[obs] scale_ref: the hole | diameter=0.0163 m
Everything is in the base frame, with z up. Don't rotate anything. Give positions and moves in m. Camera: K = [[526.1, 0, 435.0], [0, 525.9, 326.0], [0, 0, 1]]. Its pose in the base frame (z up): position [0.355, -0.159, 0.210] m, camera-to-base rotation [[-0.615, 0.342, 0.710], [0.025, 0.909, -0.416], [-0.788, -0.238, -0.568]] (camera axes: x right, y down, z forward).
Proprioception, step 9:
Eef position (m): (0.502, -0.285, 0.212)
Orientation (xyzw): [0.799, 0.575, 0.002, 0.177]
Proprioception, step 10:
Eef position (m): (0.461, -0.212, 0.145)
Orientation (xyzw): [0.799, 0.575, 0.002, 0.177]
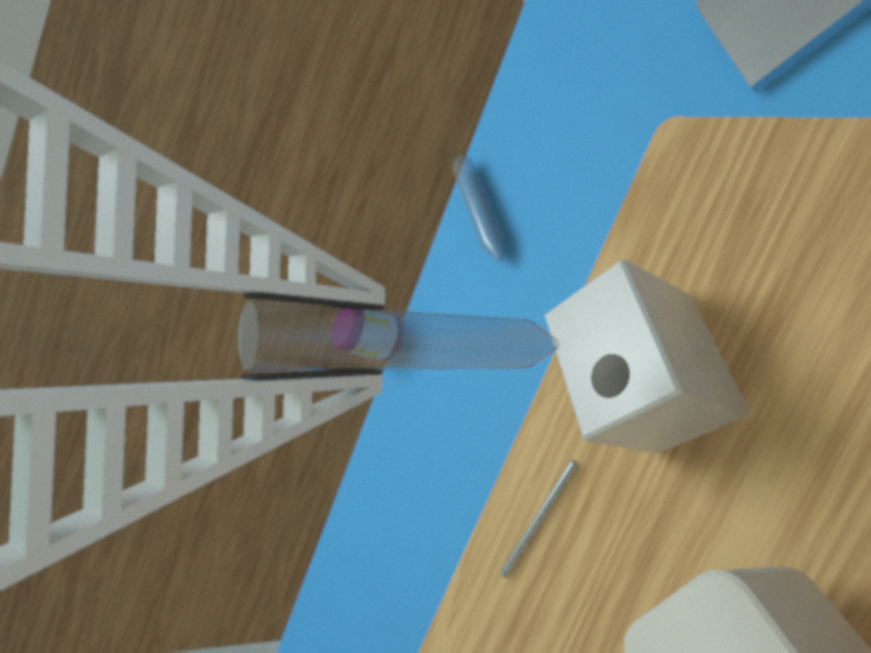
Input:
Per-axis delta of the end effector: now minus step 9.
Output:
(-0.041, 0.073, -0.067)
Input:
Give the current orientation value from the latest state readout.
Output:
[0.799, 0.575, 0.002, 0.177]
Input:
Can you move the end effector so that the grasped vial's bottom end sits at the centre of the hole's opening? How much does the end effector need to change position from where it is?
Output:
(0.001, 0.004, -0.031)
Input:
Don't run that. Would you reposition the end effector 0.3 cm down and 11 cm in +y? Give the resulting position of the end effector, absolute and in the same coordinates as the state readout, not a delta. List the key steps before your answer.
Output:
Now at (0.461, -0.212, 0.145)
Move by (0.000, 0.110, -0.003)
x: 0.461 + 0.000 = 0.461
y: -0.212 + 0.110 = -0.102
z: 0.145 - 0.003 = 0.142
Answer: (0.461, -0.102, 0.142)
